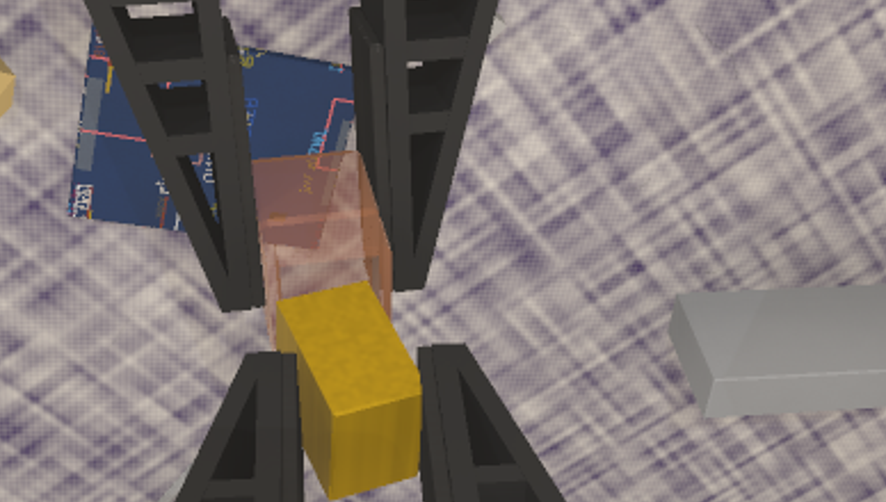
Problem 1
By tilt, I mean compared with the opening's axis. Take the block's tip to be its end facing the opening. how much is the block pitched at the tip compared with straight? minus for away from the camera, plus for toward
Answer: +7.6°

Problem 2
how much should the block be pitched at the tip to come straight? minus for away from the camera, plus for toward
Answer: -7.6°

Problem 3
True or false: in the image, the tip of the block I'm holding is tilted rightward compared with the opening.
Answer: False

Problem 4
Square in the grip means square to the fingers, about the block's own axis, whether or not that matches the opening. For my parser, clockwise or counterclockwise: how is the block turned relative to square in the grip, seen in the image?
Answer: clockwise

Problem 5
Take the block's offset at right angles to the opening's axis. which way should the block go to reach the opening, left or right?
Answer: right

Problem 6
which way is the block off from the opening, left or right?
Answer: left

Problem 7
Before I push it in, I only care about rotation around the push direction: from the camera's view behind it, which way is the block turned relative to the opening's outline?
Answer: Clockwise

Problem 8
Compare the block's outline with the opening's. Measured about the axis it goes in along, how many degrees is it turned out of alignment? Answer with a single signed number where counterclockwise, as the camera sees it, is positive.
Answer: -2.2 degrees

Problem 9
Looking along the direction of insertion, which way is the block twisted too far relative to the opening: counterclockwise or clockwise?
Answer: clockwise
